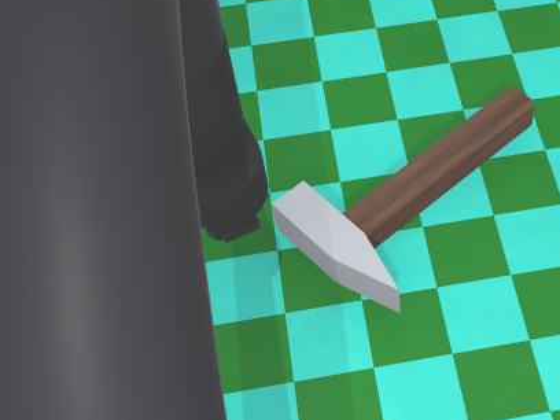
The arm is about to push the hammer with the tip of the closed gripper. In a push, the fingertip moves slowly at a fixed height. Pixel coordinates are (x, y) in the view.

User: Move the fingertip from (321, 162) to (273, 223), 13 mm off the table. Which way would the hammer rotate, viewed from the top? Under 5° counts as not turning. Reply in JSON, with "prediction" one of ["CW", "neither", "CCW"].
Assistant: {"prediction": "CCW"}
